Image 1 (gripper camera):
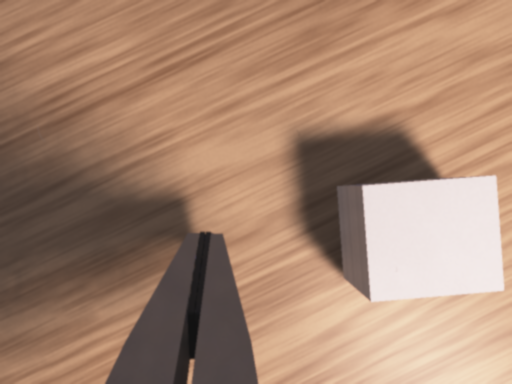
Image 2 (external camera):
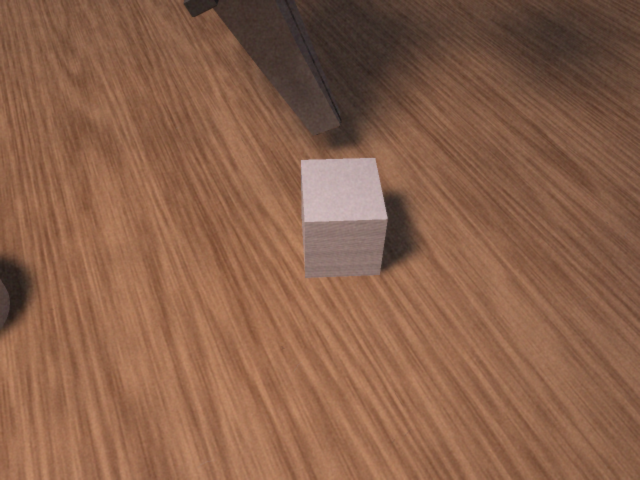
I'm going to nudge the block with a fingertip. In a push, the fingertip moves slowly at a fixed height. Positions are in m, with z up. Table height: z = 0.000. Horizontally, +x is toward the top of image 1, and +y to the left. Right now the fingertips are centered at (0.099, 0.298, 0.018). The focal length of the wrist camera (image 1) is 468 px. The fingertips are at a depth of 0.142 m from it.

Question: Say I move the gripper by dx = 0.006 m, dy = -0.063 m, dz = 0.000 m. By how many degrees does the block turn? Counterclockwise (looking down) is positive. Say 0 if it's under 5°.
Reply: 0

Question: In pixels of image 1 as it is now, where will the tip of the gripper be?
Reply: (410, 232)

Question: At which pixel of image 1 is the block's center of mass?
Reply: (411, 232)
